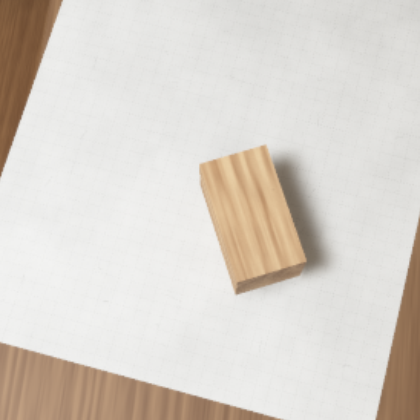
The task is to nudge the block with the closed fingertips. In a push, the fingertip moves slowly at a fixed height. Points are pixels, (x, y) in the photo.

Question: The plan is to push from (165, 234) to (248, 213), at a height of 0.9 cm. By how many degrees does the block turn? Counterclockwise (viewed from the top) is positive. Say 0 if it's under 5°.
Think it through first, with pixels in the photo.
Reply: In the photo, it goes mostly right.
The center of mass is at (250, 221). Projected to the push's height, it's at (249, 226).
The push's line passes above the center of mass.
Pushing right, above the center of mass, turns it clockwise.
Answer: -39
